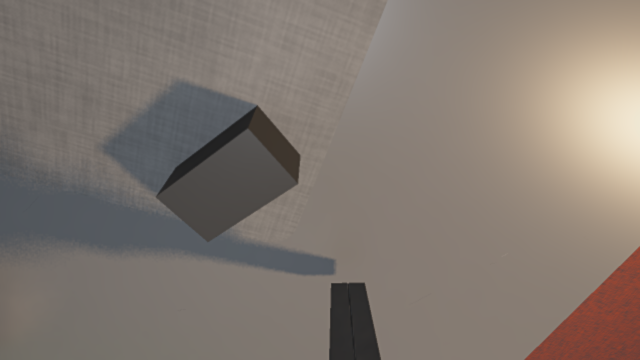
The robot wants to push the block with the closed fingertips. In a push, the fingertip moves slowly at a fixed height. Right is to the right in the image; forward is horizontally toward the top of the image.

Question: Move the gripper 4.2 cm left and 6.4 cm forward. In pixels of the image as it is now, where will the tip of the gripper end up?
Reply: (231, 157)

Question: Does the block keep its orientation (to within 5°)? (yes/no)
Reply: no

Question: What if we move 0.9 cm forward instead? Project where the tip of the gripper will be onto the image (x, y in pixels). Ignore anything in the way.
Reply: (348, 274)

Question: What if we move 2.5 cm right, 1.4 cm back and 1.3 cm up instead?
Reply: (408, 339)

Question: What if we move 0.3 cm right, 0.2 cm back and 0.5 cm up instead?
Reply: (354, 303)

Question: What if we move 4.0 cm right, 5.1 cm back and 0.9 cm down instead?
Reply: (419, 346)
